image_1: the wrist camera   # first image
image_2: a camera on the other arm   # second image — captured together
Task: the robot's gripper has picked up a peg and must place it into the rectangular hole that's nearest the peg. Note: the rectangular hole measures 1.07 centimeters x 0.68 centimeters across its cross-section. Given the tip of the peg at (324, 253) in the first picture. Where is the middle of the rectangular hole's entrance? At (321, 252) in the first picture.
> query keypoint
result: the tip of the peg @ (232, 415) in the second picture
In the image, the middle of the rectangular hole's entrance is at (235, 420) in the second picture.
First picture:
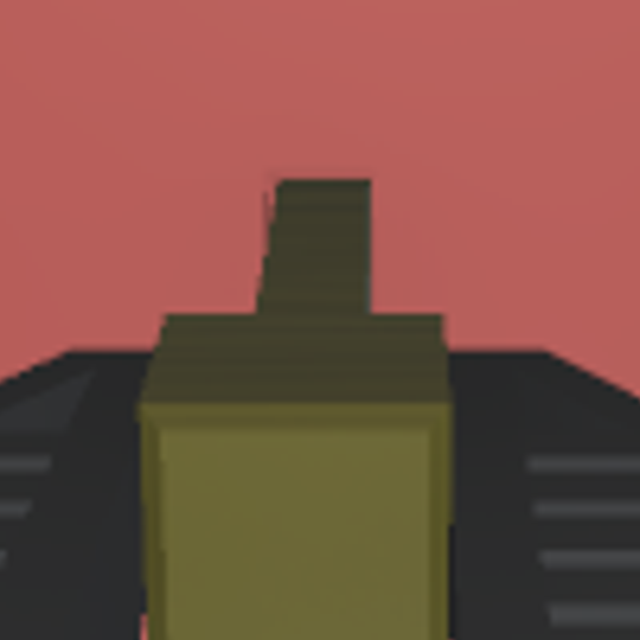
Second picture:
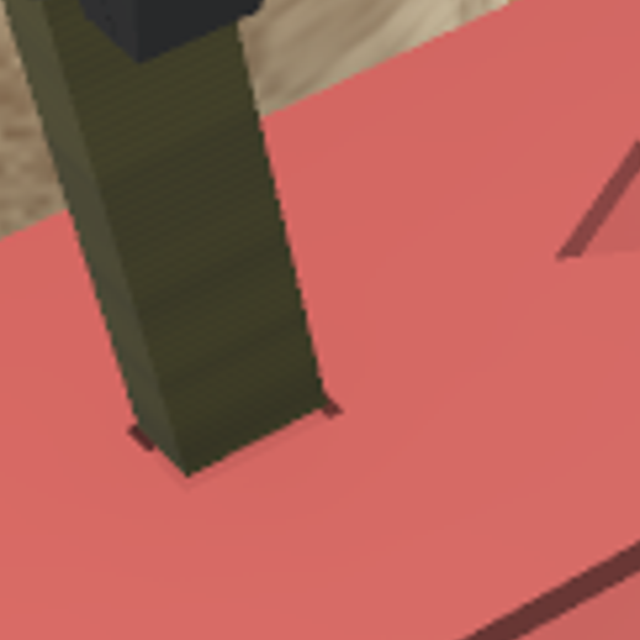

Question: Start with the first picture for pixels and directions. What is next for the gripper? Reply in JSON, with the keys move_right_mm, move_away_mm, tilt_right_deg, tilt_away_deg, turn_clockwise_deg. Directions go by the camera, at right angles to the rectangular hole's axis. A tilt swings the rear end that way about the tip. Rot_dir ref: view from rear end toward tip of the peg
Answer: {"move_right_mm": -0.2, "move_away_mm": 0.0, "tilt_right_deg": 0, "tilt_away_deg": 0, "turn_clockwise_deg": 0}

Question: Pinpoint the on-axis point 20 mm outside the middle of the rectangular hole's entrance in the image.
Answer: (311, 361)

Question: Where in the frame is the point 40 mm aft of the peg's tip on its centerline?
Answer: (301, 502)

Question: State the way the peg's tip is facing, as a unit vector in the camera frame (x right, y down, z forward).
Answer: [-0.01, -0.30, 0.95]

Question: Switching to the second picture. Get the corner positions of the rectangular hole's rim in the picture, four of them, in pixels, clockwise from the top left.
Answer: (125, 429), (282, 351), (344, 411), (185, 492)

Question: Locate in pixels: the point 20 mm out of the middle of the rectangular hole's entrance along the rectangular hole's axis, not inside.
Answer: (153, 114)

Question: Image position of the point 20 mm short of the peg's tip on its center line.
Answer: (147, 110)

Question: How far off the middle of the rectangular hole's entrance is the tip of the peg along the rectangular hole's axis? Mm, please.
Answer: 0 mm

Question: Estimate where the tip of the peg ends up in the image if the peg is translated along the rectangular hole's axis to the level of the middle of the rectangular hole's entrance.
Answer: (233, 418)

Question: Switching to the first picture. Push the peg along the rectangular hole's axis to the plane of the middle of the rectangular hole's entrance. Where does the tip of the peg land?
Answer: (324, 253)
